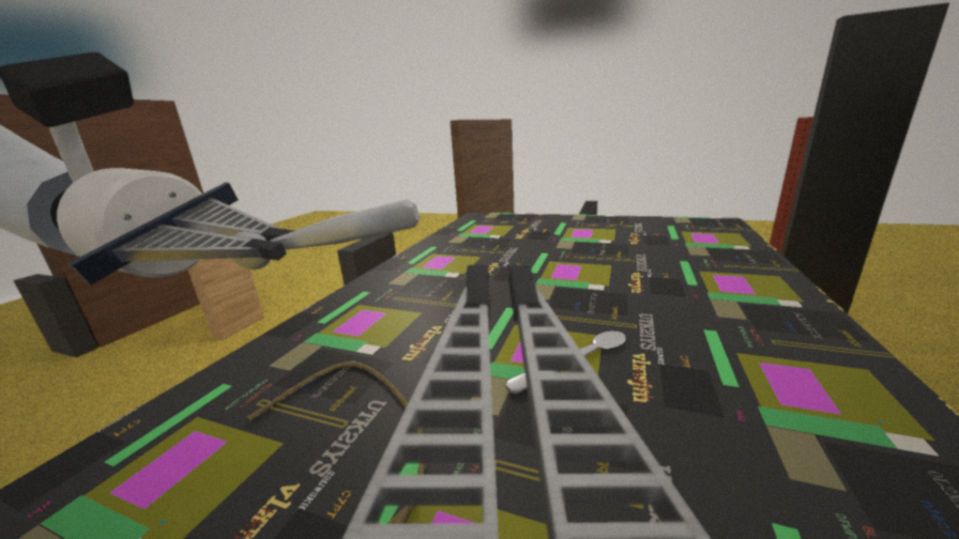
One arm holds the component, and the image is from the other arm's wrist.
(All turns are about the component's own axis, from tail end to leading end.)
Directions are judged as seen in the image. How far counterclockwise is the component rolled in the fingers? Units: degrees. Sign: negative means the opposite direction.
-16
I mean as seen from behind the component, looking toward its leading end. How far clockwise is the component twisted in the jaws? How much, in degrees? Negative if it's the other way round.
-16
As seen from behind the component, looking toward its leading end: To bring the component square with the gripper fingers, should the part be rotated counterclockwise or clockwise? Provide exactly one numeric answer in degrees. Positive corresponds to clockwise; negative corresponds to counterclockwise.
16
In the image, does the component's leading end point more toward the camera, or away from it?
Toward
